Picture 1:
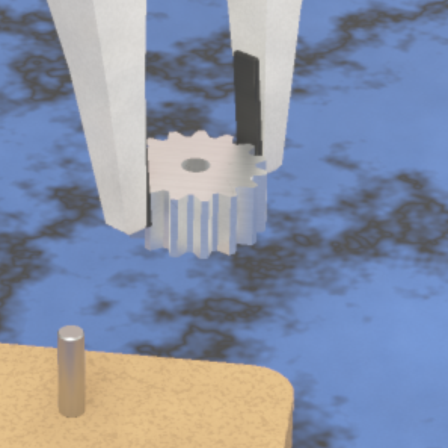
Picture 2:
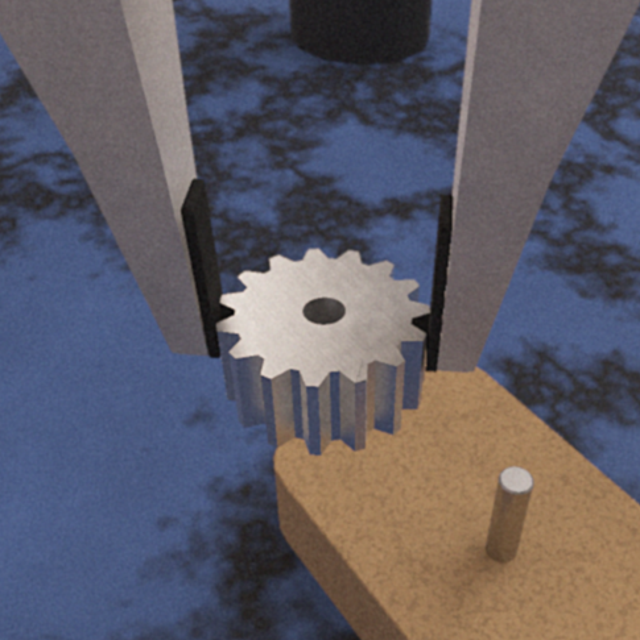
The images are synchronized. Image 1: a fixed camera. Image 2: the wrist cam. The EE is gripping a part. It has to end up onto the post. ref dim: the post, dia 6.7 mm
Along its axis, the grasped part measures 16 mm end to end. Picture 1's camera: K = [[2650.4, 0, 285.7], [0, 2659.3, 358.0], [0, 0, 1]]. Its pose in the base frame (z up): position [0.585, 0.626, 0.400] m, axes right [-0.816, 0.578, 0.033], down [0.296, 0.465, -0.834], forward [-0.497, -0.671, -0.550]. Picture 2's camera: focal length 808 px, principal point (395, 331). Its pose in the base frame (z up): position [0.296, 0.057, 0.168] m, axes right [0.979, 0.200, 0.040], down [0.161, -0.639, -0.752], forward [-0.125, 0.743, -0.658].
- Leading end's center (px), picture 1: (194, 222)
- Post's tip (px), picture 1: (70, 331)
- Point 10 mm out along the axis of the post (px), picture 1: (70, 297)
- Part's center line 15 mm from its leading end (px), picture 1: (195, 168)
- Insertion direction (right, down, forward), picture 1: [-0.03, 0.83, 0.55]
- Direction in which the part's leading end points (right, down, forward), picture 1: [-0.03, 0.84, 0.55]
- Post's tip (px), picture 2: (516, 479)
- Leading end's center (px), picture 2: (326, 379)
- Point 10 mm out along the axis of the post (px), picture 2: (524, 444)
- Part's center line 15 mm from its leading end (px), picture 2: (324, 315)
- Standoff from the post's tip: 19.0 mm
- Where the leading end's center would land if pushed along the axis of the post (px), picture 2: (327, 448)
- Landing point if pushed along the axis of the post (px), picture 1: (193, 287)
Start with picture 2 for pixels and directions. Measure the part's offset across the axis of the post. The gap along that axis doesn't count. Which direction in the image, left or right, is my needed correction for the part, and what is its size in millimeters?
Right, 36.7 mm
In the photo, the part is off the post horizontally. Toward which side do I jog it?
The right side
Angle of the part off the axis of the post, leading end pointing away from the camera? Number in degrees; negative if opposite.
0.2
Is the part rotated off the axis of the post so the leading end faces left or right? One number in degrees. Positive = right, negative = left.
0.3
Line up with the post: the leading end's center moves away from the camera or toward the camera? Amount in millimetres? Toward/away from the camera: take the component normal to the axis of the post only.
Toward, 2.8 mm
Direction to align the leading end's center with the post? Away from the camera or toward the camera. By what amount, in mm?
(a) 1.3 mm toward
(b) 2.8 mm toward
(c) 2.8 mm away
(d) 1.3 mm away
b
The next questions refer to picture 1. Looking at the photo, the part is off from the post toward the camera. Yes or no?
No
